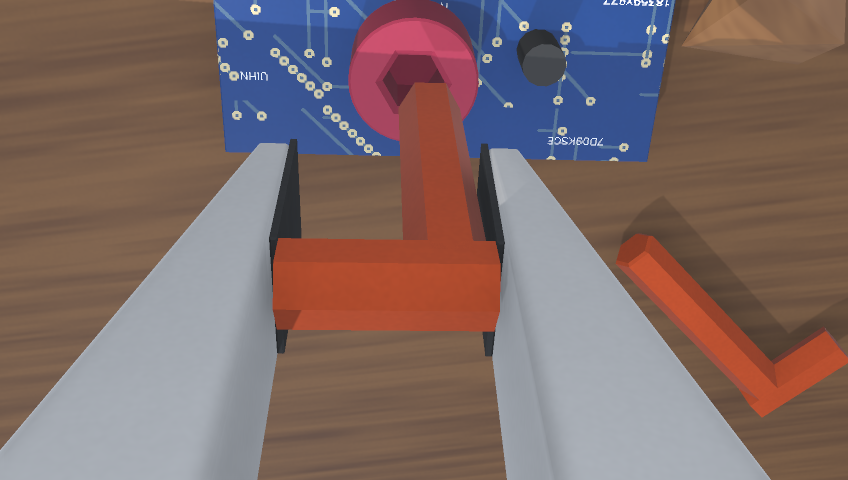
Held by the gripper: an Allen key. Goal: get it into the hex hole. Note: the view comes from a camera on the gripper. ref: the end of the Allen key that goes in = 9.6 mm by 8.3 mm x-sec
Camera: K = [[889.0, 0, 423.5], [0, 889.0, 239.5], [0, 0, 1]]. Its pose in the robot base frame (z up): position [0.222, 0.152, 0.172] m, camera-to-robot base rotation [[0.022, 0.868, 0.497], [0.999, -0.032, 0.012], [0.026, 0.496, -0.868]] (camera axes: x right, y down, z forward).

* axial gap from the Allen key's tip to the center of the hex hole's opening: 8.4 mm
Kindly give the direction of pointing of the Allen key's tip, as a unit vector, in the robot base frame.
[0.00, -0.01, -1.00]
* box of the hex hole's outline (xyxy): [384, 56, 443, 109]
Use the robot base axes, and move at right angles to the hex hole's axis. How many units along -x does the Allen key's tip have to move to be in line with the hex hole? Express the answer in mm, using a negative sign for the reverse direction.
1.0
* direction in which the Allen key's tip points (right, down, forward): [-0.04, -0.50, 0.87]
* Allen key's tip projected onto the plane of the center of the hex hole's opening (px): (427, 88)
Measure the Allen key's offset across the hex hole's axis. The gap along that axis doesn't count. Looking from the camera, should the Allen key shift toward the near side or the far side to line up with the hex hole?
Near side
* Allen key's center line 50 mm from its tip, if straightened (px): (443, 276)
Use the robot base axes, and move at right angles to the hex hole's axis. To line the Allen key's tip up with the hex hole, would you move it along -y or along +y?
-y
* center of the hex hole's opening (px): (413, 83)
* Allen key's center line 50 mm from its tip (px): (448, 276)
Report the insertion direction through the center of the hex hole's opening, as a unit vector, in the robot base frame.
[0.00, 0.00, -1.00]
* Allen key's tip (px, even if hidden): (429, 107)
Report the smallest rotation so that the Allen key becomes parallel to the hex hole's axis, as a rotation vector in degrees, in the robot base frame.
[1, 0, 0]
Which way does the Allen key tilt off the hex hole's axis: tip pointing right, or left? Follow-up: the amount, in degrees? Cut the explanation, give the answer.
left, 0.7 deg
